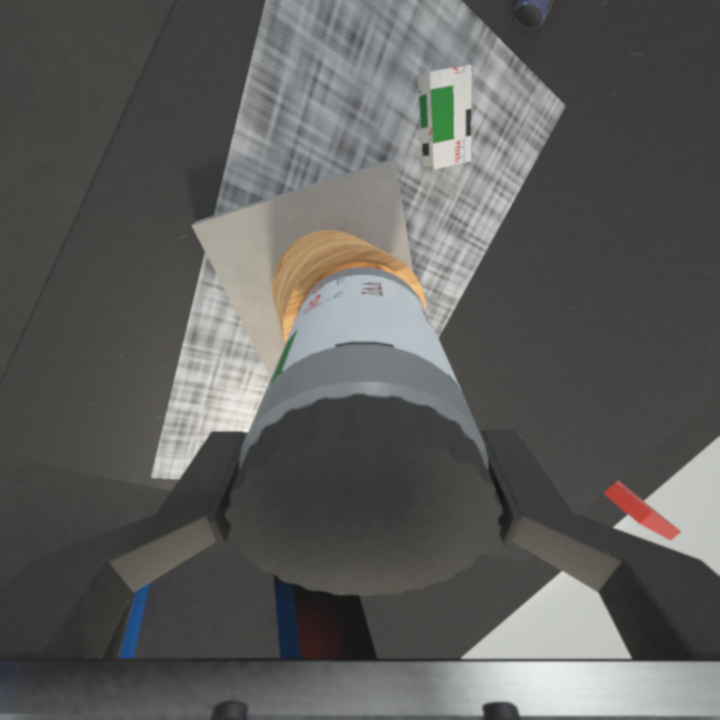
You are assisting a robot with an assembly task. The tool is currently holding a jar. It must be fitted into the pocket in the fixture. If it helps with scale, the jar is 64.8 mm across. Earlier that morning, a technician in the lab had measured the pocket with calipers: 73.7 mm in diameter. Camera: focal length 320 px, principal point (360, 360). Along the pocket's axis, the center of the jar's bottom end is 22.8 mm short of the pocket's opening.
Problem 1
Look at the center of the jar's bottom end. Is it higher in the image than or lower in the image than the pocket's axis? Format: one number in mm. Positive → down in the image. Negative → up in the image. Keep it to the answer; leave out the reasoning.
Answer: -9

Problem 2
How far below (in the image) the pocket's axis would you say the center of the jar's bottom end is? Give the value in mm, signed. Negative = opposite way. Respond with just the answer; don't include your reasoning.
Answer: -9

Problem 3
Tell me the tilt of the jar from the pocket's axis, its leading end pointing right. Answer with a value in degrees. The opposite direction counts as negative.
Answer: +18

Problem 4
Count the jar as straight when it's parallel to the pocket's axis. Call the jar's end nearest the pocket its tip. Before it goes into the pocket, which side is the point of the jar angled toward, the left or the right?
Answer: It's angled toward the right.

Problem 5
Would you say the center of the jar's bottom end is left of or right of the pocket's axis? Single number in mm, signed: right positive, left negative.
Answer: -6

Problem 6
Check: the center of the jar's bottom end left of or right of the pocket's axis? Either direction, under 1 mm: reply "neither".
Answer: Left

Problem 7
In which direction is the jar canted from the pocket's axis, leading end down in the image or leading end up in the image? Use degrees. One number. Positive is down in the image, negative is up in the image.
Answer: -2

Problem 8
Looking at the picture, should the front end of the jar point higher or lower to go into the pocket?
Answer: lower

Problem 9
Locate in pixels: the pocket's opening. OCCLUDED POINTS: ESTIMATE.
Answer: (359, 327)

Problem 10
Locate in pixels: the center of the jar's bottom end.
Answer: (362, 330)

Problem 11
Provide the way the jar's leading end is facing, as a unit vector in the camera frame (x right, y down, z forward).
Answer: [0.00, -0.52, 0.85]

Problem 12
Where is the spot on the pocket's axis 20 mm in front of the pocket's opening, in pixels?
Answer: (371, 341)

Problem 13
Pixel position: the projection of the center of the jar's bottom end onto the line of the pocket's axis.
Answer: (372, 344)

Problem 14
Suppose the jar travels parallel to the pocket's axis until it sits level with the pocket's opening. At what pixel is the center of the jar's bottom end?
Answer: (349, 314)
